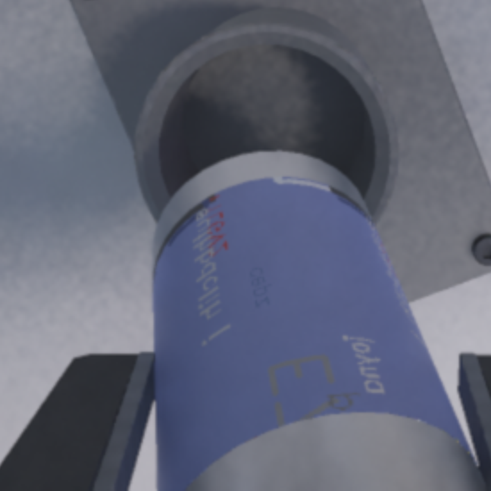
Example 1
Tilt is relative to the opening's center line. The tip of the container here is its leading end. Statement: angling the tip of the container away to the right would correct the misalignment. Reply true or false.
true
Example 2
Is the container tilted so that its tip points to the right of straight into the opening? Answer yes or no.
no
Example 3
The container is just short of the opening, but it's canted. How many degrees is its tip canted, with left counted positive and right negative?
+14°
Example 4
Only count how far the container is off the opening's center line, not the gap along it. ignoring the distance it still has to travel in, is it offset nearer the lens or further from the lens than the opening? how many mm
further from the lens, 7.7 mm
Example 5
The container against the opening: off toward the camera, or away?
away
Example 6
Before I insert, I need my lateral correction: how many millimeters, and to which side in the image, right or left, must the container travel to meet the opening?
1.4 mm, left
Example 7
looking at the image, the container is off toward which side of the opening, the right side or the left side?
the right side
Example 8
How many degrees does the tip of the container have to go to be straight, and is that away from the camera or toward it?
16°, away from the camera
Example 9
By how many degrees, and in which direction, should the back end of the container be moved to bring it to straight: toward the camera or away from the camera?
16°, toward the camera
